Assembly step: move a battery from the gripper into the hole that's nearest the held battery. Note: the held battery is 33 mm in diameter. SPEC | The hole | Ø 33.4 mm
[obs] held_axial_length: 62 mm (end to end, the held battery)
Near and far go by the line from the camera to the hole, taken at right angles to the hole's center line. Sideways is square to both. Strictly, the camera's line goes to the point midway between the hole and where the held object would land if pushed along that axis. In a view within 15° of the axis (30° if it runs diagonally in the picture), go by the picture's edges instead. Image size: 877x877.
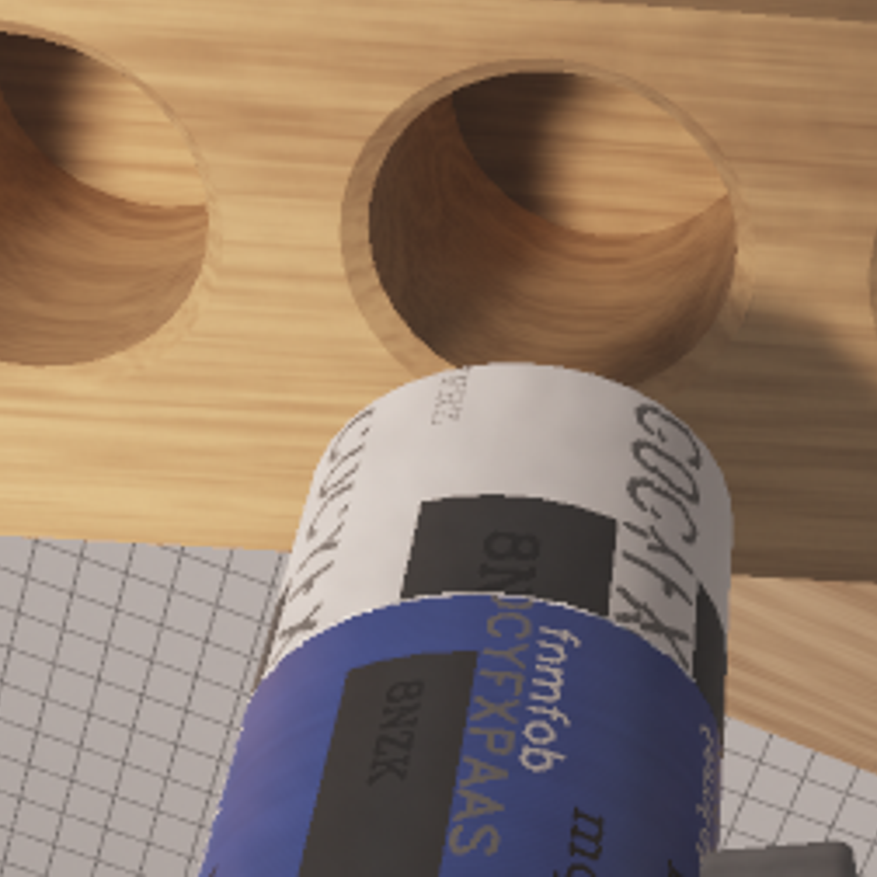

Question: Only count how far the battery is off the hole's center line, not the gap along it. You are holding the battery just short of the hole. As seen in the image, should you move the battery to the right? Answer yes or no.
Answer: No

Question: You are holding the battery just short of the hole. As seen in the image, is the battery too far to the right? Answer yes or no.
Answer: Yes

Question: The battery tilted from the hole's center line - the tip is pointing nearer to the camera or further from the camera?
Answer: nearer

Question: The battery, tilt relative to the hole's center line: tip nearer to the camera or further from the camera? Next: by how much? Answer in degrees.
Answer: 8 degrees nearer
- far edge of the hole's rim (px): (497, 399)
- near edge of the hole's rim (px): (604, 90)
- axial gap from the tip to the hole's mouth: 27 mm
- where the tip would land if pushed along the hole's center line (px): (580, 346)

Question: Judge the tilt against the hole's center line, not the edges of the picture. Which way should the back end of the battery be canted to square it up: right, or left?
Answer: It should be canted left.

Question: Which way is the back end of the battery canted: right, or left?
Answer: It's canted right.
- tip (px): (524, 519)
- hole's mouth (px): (549, 249)
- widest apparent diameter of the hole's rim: 375 px
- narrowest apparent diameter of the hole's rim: 325 px
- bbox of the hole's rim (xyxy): [363, 79, 734, 408]
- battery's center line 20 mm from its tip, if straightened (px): (470, 685)

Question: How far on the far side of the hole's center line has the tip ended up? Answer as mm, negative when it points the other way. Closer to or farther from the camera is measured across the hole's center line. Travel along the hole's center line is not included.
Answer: 9

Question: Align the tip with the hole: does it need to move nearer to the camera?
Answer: yes
